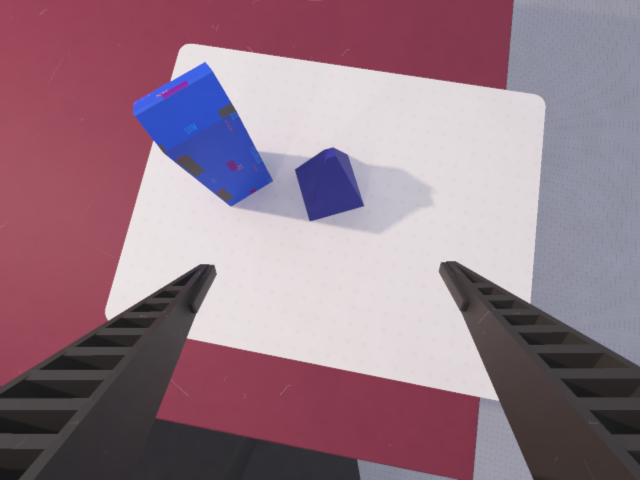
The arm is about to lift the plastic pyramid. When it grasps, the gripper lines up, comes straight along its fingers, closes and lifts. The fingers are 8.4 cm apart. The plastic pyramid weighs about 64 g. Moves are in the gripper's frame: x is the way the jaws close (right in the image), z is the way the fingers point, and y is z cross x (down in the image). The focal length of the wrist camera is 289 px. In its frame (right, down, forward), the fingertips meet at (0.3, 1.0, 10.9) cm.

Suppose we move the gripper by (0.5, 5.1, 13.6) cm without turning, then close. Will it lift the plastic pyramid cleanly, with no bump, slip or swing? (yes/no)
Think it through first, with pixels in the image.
Open fingertips: (283, 220) and (380, 219)
Their height above the table: 0.6 cm
Way in: clear.
Between the pads: nothing. They close 0.2 cm short of it.
Answer: no

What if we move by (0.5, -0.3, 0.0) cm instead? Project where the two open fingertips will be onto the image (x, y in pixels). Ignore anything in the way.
(228, 261) and (455, 258)

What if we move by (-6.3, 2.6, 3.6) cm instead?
(132, 268) and (286, 266)

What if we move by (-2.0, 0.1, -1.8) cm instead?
(140, 306) and (396, 304)

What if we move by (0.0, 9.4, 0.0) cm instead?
(252, 405) and (405, 405)
